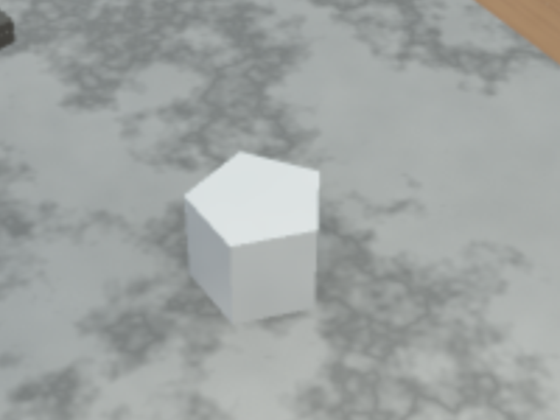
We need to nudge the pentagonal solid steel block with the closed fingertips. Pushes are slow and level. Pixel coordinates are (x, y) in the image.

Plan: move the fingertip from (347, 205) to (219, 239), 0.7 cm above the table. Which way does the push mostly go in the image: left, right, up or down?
left

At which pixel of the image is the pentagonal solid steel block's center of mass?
(258, 238)

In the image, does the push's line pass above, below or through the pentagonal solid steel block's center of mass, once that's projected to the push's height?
Above it

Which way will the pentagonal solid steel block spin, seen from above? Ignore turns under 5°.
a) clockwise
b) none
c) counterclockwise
c
